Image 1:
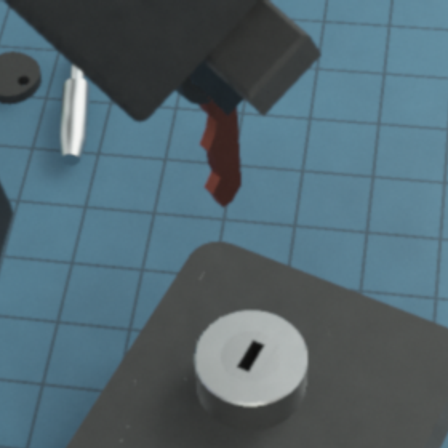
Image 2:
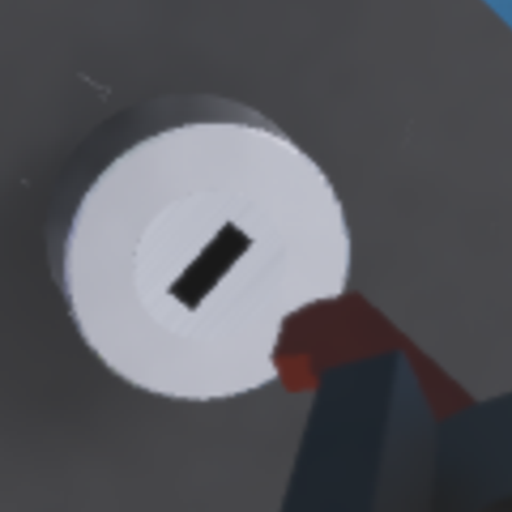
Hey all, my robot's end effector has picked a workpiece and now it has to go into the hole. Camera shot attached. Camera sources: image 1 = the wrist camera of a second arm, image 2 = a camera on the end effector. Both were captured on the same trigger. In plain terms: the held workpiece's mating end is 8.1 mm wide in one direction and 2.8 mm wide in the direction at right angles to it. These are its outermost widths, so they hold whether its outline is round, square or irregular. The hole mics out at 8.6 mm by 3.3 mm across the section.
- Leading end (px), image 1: (223, 201)
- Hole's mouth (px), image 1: (250, 356)
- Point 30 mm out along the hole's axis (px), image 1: (250, 281)
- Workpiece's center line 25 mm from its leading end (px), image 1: (217, 113)
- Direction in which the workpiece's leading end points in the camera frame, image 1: [0.11, 0.57, 0.81]
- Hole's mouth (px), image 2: (210, 265)
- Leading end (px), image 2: (305, 325)
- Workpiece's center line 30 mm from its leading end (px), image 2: (427, 456)
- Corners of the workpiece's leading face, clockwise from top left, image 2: (281, 317), (311, 300), (328, 333), (298, 350)
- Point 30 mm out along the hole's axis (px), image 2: (289, 378)
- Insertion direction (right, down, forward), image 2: [-0.29, -0.31, 0.91]
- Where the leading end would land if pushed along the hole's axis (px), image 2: (177, 159)
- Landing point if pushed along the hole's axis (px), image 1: (227, 324)
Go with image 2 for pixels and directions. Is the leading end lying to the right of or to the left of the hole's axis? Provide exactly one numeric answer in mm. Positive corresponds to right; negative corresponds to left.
-2.7
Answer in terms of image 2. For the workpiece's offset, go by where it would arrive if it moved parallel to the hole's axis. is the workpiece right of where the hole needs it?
no
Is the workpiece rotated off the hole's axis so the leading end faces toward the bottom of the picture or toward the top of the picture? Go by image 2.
Down
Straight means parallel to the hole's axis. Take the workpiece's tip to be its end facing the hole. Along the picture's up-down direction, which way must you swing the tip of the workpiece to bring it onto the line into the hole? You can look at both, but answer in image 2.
Upward
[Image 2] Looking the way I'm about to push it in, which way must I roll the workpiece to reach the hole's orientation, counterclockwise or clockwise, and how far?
Counterclockwise, 21°.
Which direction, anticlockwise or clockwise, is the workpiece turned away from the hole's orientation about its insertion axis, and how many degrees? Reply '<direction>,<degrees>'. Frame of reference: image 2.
clockwise,21
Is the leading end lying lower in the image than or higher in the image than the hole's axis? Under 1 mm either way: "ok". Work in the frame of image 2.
Higher
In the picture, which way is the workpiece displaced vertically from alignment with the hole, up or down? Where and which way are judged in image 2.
Up
